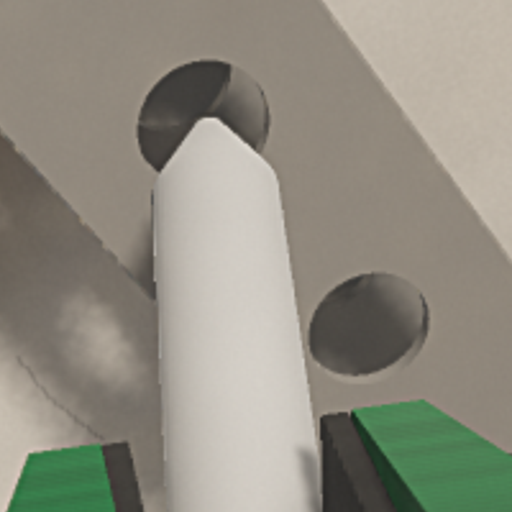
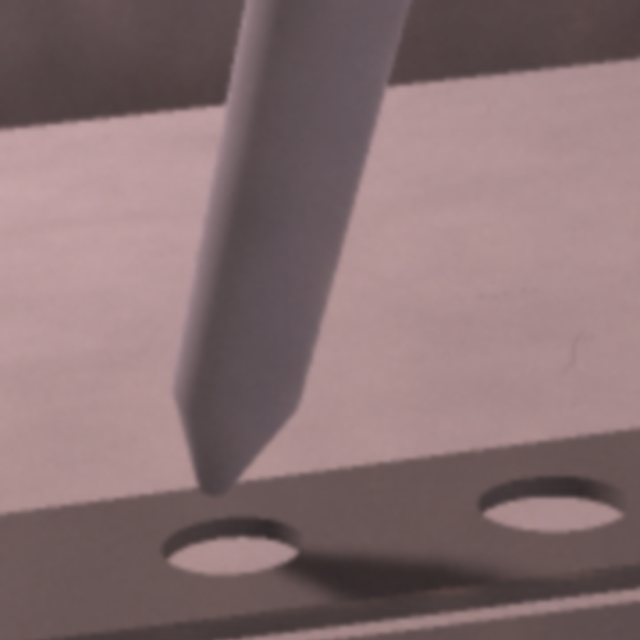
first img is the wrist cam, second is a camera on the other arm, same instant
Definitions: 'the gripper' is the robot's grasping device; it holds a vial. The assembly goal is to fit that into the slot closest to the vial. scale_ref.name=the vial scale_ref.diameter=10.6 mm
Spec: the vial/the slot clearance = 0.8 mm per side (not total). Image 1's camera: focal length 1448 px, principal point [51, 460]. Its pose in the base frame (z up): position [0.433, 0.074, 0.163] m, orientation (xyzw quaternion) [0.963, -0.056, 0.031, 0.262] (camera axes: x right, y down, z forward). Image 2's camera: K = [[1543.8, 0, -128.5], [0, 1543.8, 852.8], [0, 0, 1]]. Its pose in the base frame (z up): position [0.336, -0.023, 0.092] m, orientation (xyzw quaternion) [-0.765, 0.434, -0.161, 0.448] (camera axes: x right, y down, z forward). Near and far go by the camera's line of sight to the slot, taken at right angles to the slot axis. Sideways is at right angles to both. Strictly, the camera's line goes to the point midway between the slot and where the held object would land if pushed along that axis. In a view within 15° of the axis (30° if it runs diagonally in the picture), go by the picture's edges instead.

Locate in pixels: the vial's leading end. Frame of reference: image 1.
[208, 129]
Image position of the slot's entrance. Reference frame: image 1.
[203, 127]
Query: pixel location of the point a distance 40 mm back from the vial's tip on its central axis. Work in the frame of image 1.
[241, 470]
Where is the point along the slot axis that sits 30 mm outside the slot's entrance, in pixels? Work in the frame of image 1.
[276, 251]
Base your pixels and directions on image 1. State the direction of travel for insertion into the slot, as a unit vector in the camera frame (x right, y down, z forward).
[-0.09, -0.50, 0.86]
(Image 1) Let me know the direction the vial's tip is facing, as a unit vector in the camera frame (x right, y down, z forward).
[0.02, -0.74, 0.67]
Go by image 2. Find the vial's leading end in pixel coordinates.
[212, 487]
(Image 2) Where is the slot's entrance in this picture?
[232, 544]
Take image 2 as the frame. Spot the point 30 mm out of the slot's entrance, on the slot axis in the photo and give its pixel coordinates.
[226, 183]
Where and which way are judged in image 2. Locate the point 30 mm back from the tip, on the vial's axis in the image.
[294, 140]
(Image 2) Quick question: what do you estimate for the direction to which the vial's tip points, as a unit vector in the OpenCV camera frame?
[-0.03, 0.65, 0.76]
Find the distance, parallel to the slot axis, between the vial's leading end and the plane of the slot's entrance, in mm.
5.4 mm
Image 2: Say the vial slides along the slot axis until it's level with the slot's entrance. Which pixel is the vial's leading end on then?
[214, 545]
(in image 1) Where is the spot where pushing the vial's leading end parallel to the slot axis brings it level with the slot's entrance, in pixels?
[197, 111]
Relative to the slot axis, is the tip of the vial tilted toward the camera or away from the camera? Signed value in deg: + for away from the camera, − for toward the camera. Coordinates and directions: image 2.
14
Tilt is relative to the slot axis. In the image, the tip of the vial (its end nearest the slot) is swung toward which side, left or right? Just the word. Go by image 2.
left
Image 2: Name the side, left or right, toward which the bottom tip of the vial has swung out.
left
